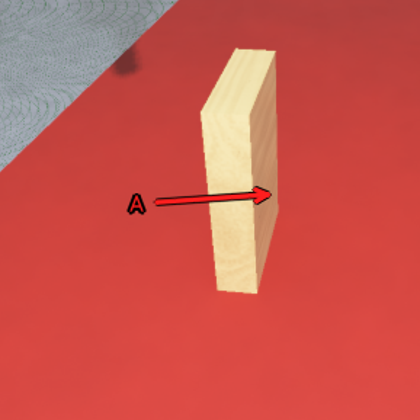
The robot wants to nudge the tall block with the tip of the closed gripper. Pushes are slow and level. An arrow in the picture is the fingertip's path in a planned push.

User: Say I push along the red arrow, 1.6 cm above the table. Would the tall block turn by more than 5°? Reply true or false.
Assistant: true

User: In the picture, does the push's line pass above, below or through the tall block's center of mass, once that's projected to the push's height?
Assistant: Above it

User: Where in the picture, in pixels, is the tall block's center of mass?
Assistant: (246, 171)

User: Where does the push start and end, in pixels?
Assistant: From (157, 202) to (267, 194)
